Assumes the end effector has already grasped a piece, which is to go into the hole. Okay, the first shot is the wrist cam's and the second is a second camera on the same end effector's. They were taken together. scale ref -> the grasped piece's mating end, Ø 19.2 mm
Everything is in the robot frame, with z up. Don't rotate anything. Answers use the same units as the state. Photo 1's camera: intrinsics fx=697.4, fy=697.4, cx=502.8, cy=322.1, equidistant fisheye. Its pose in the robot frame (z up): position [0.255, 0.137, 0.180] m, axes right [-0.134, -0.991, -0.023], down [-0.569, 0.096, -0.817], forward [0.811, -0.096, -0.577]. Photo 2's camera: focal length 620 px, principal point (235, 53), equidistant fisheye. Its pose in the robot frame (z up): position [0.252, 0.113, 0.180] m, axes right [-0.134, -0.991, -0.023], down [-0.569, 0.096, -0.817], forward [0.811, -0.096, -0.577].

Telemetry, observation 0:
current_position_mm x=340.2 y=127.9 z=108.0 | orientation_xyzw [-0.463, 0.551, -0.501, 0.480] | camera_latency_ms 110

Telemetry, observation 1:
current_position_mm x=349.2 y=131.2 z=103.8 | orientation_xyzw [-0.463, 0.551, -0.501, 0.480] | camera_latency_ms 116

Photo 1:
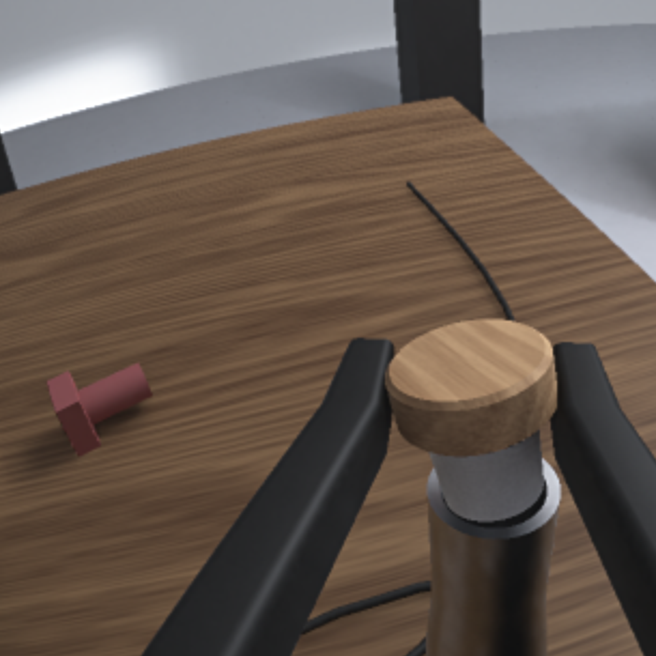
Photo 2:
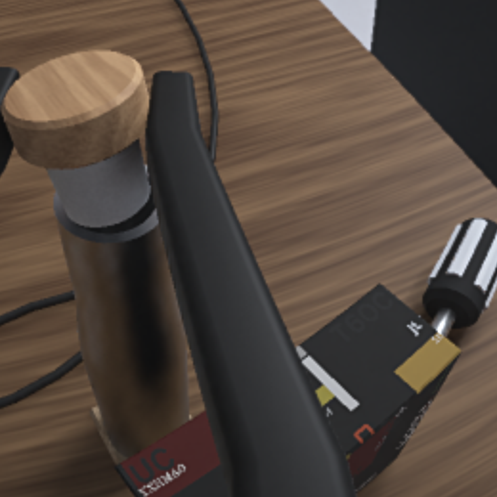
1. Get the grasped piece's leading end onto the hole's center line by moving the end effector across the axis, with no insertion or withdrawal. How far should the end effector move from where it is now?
x=2.7 y=-0.5 z=-0.1
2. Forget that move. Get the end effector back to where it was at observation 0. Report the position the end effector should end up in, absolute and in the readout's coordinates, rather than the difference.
x=340.2 y=127.9 z=108.0
